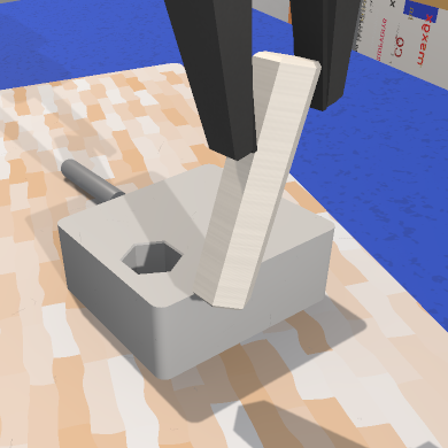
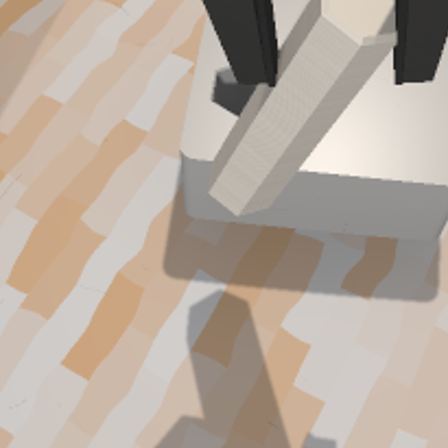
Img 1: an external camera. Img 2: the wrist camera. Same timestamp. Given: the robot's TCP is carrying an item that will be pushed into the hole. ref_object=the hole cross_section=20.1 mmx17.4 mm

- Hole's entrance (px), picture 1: (151, 256)
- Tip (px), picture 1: (220, 297)
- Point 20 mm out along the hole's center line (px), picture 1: (148, 203)
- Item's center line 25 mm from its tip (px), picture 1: (243, 217)
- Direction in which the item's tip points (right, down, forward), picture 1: [-0.15, 0.89, 0.43]
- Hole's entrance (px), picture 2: (247, 88)
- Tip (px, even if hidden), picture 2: (238, 187)
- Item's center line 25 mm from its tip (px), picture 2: (276, 131)
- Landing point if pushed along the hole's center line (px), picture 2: (238, 191)
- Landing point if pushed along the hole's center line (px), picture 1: (220, 303)
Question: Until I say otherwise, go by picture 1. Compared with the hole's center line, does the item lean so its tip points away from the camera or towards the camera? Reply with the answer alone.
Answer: Towards
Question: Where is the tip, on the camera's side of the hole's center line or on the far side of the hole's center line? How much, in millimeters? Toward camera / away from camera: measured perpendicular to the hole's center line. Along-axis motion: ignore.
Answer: 25.3 mm to the camera's side
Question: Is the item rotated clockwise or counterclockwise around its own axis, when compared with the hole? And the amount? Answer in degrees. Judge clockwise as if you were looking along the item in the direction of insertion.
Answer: 2° counterclockwise
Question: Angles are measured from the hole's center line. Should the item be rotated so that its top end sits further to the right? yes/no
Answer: no
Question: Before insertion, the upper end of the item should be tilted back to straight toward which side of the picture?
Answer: Left
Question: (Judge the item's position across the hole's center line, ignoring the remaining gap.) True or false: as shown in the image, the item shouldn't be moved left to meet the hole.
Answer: False
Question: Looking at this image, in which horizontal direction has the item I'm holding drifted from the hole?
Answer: To the right.
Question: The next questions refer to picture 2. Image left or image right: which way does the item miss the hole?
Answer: Image left
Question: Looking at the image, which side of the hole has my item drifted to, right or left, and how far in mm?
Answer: Left, 0.7 mm
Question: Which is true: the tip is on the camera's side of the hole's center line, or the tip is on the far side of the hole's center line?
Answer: Camera's side
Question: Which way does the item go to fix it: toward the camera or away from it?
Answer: Away from the camera, 32.6 mm.
